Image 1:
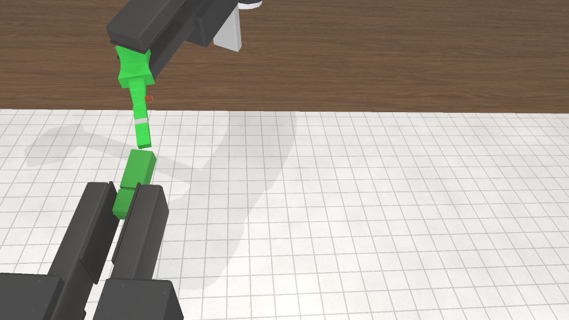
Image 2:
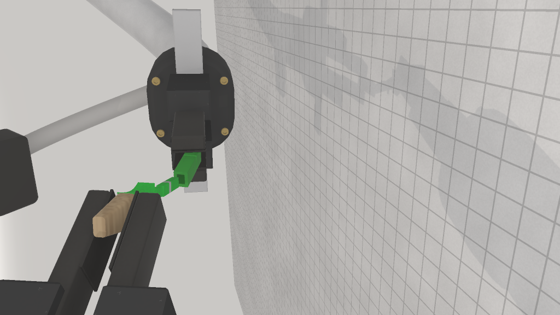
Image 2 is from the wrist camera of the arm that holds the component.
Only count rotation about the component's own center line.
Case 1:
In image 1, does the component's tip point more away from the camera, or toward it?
Toward
